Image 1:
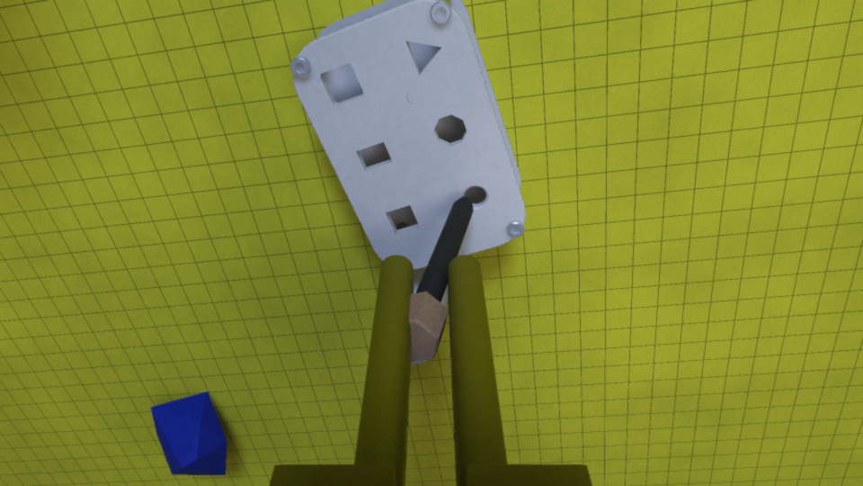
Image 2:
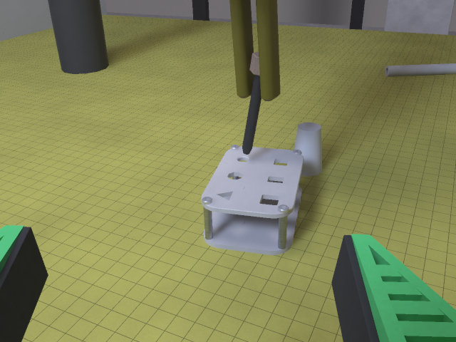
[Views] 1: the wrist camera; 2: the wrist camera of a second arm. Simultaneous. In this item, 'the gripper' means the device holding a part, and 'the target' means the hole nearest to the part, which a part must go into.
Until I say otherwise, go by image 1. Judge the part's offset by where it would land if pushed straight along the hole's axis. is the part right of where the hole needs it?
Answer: no
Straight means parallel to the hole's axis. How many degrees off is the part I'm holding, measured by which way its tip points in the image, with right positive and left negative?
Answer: 10°
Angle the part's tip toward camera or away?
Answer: away
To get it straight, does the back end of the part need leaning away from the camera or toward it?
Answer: Toward the camera
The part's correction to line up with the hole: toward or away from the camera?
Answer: Away
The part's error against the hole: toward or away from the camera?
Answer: Toward
